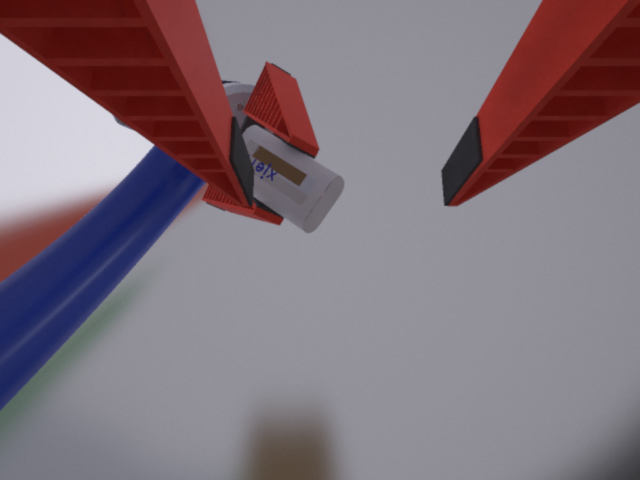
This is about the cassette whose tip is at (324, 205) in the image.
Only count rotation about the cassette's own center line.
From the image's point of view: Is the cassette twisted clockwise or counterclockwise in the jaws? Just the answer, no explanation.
Clockwise

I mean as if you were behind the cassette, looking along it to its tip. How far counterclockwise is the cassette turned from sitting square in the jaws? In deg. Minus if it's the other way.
+13

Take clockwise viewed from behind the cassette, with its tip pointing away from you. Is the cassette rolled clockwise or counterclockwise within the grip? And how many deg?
Counterclockwise, 13°

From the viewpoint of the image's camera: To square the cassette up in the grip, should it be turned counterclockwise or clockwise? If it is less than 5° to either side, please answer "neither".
Counterclockwise
